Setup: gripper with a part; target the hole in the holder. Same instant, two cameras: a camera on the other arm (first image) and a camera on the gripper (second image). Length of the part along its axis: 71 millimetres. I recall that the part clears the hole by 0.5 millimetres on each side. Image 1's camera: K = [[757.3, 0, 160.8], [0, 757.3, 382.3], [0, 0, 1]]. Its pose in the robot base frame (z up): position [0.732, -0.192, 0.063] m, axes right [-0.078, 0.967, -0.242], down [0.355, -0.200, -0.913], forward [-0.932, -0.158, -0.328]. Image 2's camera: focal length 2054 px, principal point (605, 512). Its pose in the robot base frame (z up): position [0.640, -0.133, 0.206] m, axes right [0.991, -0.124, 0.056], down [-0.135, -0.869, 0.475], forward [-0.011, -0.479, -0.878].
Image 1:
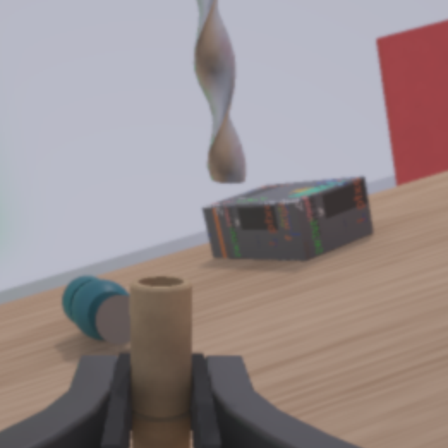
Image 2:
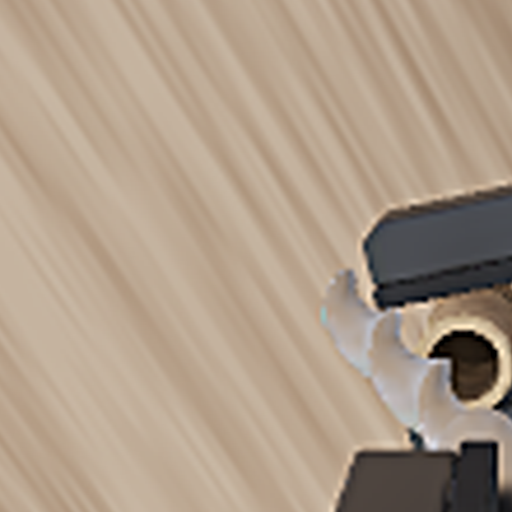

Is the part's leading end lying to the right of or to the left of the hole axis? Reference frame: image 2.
left
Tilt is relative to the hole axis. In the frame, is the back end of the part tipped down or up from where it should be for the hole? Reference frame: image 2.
down
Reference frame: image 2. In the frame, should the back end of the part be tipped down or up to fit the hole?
up
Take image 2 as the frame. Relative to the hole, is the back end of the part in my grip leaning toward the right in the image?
Yes
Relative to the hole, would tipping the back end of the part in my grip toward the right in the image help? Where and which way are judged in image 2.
No
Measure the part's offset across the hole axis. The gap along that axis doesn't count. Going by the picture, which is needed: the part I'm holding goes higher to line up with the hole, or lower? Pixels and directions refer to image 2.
lower
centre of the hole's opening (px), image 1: (161, 281)
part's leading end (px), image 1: (228, 180)
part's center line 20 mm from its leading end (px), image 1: (210, 32)
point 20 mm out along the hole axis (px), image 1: (160, 131)
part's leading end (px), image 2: (339, 299)
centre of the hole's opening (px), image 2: (464, 366)
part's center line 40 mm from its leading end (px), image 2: (481, 451)
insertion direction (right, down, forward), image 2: [-0.01, -0.25, 0.97]
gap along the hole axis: 13.1 mm
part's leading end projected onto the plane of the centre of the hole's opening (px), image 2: (356, 276)
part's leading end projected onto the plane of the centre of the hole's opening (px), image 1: (225, 270)
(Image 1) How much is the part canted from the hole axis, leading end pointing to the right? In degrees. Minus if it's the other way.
9
